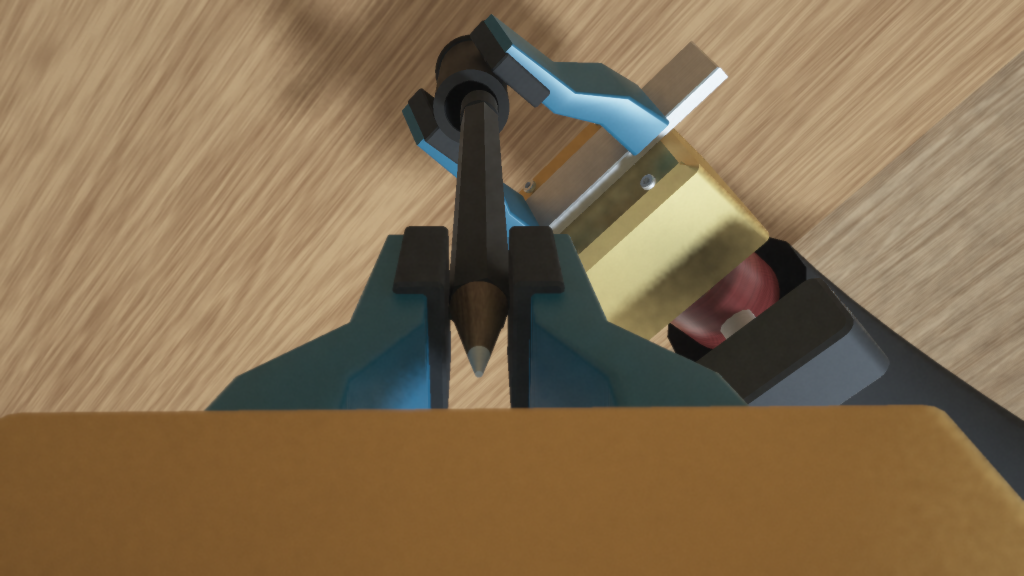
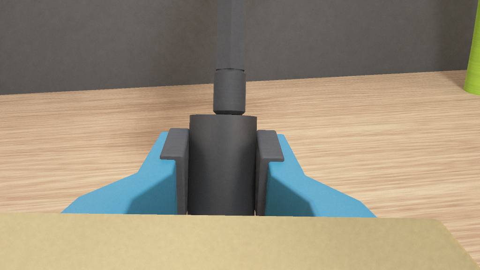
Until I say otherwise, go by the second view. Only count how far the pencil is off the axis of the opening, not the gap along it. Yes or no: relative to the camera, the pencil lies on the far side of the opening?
No
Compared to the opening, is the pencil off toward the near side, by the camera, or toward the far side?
Toward the near side, 1.3 mm.
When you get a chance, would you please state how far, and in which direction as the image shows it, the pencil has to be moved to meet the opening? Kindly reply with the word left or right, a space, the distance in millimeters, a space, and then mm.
left 1.7 mm
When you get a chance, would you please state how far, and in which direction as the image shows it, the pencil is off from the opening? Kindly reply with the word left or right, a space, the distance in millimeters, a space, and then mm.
right 1.7 mm
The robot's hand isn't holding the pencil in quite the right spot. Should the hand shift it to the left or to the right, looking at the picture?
It should shift it to the left.
